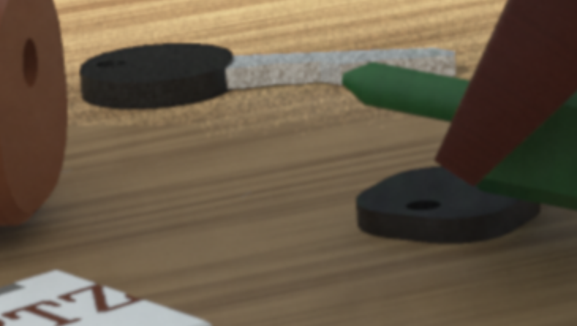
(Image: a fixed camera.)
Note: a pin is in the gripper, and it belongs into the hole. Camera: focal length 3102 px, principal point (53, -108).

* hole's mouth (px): (30, 62)
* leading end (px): (342, 78)
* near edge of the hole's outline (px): (22, 62)
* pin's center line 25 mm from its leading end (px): (564, 121)
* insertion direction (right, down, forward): [-0.95, 0.03, 0.30]
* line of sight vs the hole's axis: 72°
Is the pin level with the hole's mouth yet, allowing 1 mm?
no
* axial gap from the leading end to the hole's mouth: 36 mm
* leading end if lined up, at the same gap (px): (341, 57)
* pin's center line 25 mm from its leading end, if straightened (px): (569, 74)
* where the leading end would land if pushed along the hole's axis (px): (32, 83)
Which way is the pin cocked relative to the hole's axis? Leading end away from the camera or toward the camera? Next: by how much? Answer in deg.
away, 2°
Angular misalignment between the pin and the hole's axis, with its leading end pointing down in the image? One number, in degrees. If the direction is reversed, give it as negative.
-12
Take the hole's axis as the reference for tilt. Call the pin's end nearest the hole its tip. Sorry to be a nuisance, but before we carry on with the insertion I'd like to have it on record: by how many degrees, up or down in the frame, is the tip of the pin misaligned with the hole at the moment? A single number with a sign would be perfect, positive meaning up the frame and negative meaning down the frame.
+12°
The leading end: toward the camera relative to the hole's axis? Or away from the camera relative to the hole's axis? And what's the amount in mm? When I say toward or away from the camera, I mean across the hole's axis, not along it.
away, 1 mm
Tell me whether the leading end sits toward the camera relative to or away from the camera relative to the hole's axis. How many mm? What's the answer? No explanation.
away, 1 mm
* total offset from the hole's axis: 2 mm
